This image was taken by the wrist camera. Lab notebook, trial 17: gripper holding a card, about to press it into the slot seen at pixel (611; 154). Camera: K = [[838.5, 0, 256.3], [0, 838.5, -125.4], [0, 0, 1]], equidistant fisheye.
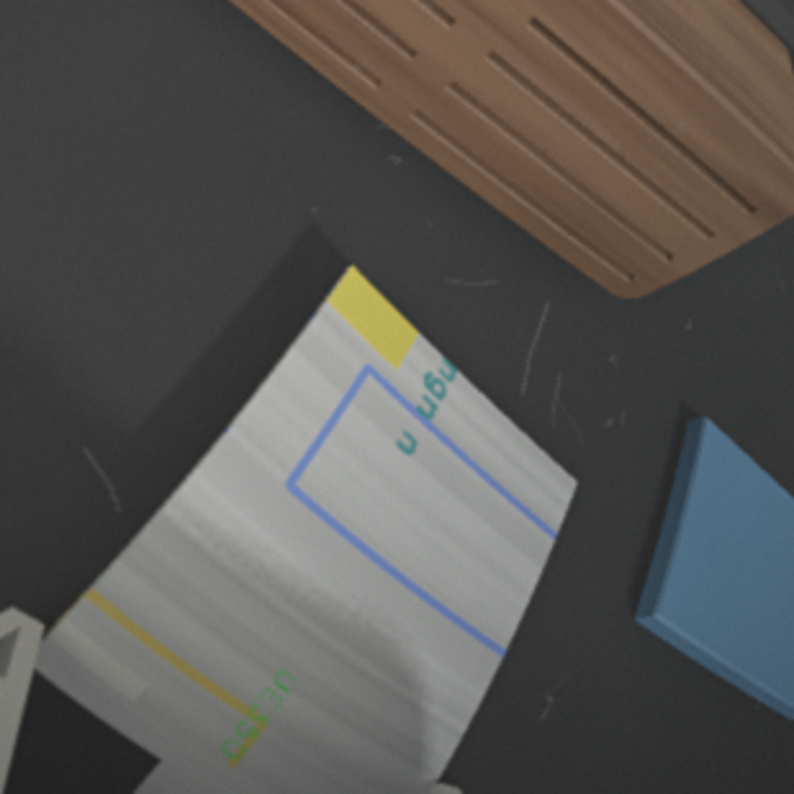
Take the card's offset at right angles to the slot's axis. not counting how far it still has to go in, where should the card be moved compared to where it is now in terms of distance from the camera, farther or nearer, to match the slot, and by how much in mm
nearer, 18.1 mm
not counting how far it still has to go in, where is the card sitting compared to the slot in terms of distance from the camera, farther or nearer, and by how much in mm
farther, 18.1 mm
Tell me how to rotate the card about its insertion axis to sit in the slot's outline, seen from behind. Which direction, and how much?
Counterclockwise, 2 degrees
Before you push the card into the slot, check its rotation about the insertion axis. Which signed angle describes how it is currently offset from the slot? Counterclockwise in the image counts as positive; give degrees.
-2°
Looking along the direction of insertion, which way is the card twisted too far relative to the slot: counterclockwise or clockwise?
clockwise
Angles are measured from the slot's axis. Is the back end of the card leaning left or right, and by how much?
Left, 9°
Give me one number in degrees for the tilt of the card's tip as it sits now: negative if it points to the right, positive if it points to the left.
-9°
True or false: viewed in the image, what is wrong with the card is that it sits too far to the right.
False
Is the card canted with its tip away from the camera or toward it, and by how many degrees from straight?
Tip away from the camera, 7°
